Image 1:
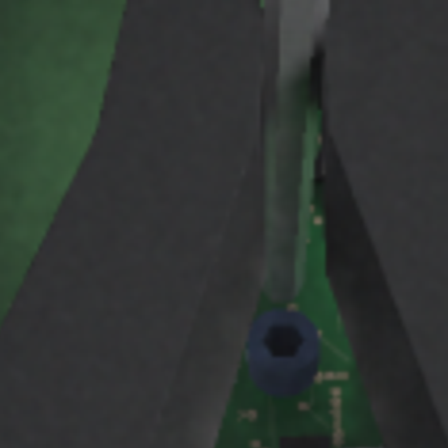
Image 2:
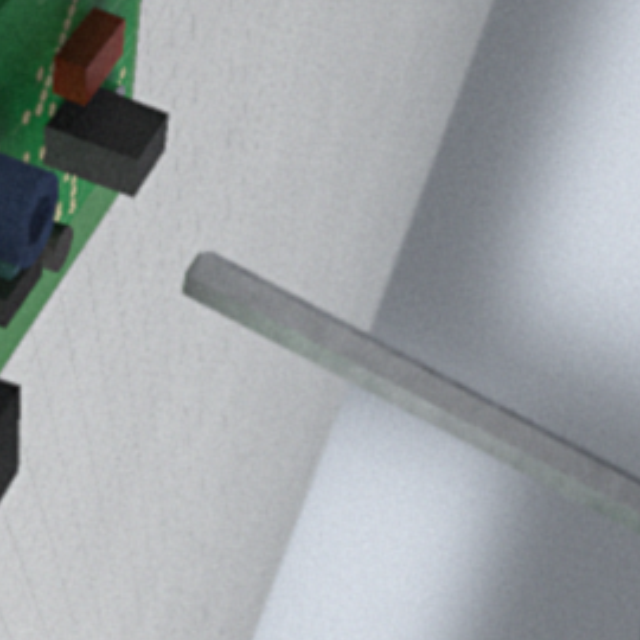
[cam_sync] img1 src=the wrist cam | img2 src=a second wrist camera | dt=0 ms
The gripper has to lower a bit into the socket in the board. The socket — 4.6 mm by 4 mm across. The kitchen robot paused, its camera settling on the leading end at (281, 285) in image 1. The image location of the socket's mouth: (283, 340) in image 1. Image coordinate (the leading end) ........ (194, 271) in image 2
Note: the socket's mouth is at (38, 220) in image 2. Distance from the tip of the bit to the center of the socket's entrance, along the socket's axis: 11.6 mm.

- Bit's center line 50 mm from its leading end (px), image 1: (291, 88)
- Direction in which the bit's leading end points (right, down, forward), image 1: [-0.04, 0.41, 0.91]
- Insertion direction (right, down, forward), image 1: [-0.01, 0.59, 0.81]
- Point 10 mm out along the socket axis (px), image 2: (171, 267)
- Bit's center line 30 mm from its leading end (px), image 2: (533, 450)
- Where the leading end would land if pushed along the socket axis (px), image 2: (41, 216)
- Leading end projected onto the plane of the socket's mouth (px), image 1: (282, 336)

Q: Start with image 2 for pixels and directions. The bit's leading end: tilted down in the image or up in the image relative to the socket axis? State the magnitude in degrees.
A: Up, 9 degrees

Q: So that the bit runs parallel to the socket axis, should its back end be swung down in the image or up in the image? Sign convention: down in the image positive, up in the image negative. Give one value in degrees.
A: -9

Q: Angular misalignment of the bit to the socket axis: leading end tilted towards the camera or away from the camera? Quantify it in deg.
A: Away, 8 degrees

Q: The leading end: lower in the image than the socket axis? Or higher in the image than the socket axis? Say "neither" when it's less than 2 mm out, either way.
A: neither

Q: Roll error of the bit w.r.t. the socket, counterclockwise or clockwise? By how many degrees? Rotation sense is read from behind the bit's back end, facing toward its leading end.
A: Clockwise, 1 degree
